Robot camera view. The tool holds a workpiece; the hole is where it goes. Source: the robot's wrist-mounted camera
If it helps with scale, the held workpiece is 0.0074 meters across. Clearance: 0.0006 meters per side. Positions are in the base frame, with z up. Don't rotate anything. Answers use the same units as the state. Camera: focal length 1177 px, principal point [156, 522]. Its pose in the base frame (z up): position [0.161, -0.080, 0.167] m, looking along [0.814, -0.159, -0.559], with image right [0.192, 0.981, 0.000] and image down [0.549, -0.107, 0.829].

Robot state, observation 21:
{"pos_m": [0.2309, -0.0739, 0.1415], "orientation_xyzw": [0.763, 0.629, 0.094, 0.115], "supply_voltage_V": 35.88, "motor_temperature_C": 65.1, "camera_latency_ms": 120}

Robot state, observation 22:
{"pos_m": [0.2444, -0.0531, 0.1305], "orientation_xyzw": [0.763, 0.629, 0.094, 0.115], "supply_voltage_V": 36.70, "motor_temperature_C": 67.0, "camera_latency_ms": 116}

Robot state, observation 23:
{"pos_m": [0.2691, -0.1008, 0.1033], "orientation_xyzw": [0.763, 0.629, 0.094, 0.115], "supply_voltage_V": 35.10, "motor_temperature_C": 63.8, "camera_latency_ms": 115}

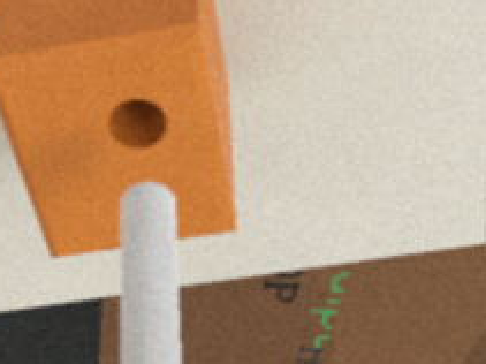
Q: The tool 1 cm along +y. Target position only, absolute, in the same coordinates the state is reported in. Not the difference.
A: [0.2691, -0.0908, 0.1033]
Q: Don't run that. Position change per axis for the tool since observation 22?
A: [0.0247, -0.0477, -0.0272]
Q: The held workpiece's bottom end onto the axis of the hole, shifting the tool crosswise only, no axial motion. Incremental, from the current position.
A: [-0.0001, -0.0015, 0.0000]
